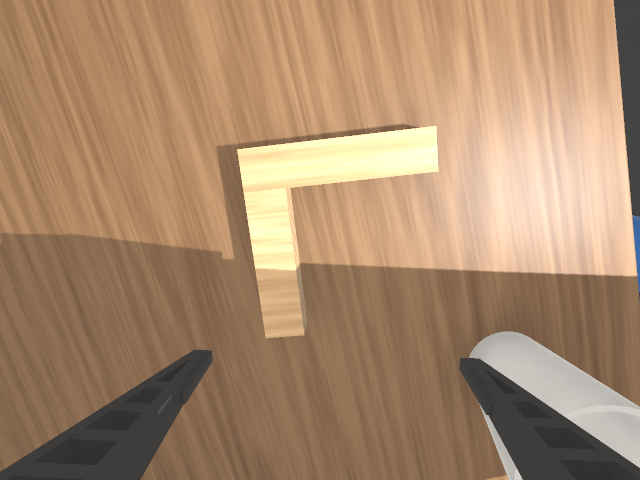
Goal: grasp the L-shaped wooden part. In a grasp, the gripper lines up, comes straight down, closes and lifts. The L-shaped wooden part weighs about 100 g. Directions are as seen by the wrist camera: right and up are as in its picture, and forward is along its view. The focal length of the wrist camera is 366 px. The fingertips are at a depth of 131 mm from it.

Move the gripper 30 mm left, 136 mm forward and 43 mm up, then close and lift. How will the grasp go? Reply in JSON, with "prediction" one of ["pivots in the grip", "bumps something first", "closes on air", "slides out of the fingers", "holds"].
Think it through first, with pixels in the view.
Open fingertips: [225, 239] and [345, 241]
Their height above the table: 14 mm
Way in: clear.
The fingers overlap it by 11 mm from their tips.
Width at the pads: 30 mm
Once gripped, the pads press on it about 10° from head-on.
Weight: about 100 g
Center of mass: [309, 207], 35 mm horizontally from the middle of where it's gripped
The pads can hold that.
Answer: {"prediction": "holds"}

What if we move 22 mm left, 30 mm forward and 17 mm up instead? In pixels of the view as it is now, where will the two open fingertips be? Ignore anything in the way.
[183, 296] and [382, 301]

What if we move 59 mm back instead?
[125, 449] and [578, 469]

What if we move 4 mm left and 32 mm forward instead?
[224, 333] and [422, 339]

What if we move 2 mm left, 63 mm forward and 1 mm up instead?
[242, 316] and [408, 320]

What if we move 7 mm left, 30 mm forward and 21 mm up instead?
[216, 286] and [415, 290]

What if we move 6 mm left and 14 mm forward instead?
[208, 344] and [430, 351]

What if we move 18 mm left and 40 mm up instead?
[162, 245] and [407, 250]
